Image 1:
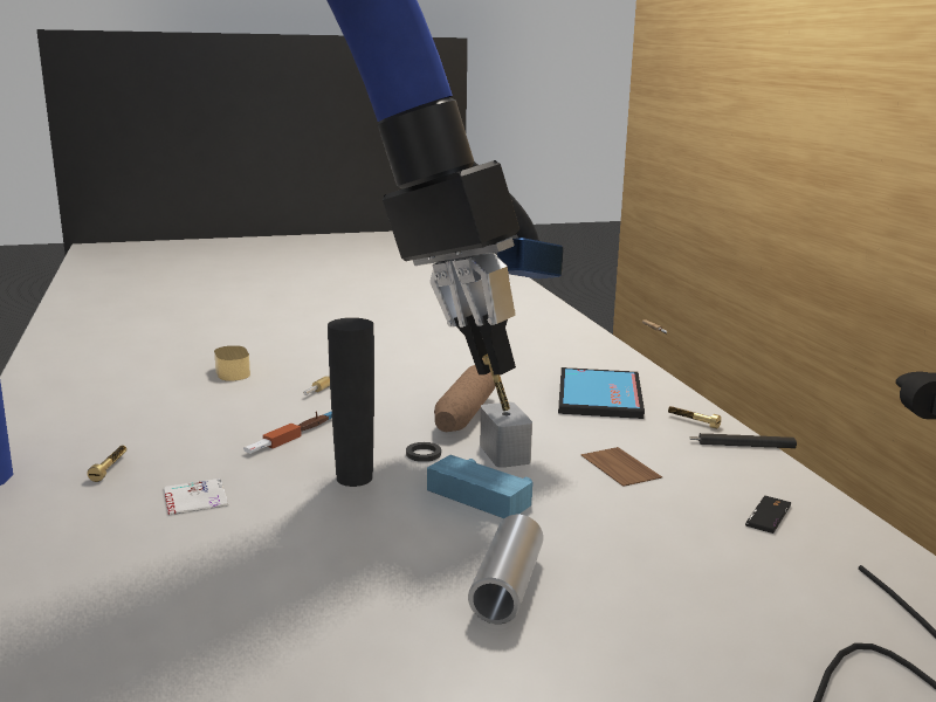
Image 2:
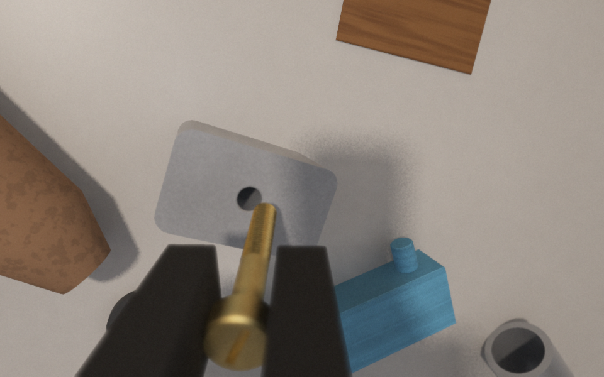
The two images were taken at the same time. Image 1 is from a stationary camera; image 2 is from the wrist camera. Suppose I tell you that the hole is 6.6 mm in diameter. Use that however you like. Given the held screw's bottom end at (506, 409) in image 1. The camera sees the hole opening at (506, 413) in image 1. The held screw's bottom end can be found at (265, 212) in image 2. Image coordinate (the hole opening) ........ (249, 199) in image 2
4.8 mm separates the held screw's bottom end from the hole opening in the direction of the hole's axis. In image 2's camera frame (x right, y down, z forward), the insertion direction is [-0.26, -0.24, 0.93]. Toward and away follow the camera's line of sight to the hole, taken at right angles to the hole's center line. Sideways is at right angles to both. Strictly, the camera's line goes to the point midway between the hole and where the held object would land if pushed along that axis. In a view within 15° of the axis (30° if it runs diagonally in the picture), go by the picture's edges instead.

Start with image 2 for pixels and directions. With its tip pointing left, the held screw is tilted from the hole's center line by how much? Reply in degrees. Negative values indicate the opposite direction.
-19

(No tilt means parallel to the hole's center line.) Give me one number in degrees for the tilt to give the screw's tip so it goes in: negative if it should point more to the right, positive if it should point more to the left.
+19°

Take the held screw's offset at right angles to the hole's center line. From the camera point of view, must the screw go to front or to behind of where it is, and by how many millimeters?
To front, 3 mm

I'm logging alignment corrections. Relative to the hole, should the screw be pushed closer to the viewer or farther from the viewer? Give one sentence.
It should be pushed closer to the viewer.

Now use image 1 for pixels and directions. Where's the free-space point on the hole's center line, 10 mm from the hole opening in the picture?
(506, 401)

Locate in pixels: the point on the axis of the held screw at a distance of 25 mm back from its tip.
(496, 377)

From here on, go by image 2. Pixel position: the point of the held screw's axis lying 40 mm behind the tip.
(240, 333)

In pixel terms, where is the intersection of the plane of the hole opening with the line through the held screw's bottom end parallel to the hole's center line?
(261, 206)

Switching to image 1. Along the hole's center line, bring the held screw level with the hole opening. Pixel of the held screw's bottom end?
(506, 415)
